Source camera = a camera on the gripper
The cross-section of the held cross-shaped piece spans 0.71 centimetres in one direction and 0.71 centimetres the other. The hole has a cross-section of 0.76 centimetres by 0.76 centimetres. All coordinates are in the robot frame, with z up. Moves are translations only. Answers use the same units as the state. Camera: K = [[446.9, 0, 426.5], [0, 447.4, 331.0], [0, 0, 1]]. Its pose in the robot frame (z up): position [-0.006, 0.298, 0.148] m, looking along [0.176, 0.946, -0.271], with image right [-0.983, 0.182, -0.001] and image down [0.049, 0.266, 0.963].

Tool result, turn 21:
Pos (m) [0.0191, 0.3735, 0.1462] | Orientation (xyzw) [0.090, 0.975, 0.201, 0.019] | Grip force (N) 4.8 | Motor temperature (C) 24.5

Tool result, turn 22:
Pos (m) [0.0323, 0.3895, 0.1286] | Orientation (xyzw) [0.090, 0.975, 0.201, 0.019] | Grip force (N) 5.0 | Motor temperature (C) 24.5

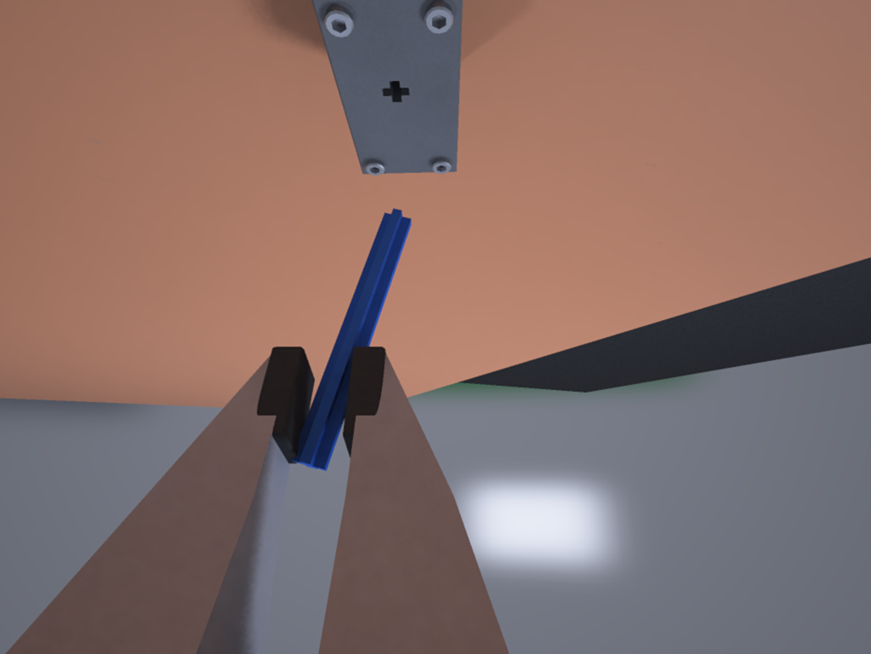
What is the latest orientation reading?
[0.090, 0.975, 0.201, 0.019]
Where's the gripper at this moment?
[0.0323, 0.3895, 0.1286]
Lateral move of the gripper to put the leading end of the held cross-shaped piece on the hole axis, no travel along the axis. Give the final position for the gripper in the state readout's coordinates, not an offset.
[0.0340, 0.3905, 0.1286]
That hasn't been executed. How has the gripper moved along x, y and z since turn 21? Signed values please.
[0.0132, 0.0160, -0.0176]
